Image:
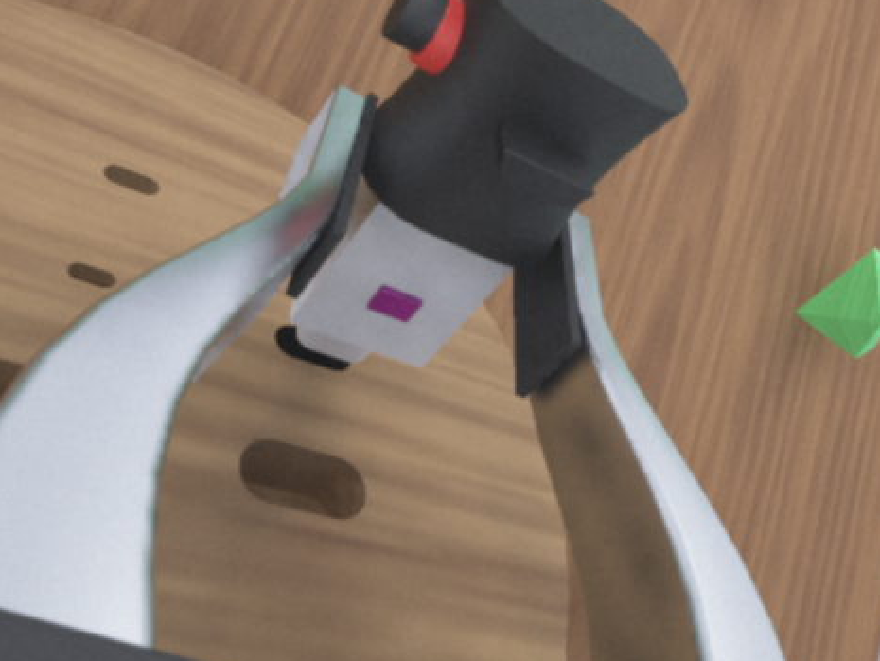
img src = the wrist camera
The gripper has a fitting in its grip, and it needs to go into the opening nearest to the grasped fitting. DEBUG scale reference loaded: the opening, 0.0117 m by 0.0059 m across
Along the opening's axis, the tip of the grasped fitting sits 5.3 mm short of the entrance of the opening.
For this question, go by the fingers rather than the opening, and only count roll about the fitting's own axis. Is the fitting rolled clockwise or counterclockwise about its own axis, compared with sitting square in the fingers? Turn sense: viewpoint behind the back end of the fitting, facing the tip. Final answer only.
Counterclockwise
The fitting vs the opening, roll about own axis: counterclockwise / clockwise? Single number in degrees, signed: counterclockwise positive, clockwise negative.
-1
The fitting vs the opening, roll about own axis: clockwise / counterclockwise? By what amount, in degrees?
1 degree clockwise
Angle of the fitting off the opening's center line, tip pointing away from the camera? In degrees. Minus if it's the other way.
6
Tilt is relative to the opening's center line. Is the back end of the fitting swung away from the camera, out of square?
No
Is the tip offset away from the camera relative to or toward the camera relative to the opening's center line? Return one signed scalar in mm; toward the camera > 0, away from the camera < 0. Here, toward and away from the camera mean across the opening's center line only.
3.2
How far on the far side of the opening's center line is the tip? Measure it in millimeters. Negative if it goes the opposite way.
-3.2
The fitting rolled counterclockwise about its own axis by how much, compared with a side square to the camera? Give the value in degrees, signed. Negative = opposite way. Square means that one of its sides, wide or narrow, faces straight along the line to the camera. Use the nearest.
25
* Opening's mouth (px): [313, 347]
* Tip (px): [330, 342]
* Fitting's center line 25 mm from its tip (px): [427, 223]
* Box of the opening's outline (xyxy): [274, 324, 350, 370]
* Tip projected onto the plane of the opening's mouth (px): [312, 367]
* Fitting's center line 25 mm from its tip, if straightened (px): [428, 209]
